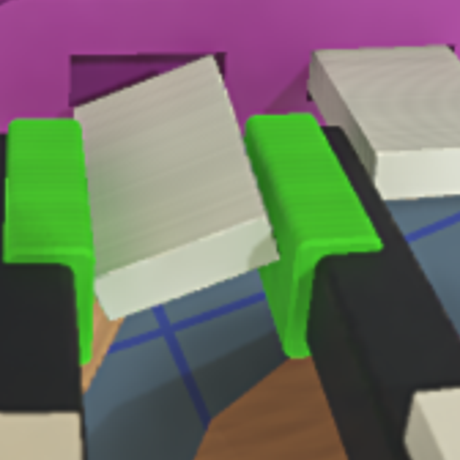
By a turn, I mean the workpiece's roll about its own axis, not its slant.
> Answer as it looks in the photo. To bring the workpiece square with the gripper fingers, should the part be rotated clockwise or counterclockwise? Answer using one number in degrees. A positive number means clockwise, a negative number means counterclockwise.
23
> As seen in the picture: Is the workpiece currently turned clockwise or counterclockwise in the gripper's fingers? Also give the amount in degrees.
Counterclockwise, 23 degrees
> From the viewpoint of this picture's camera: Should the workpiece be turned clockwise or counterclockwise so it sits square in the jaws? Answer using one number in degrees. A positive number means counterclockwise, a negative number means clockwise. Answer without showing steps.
-23
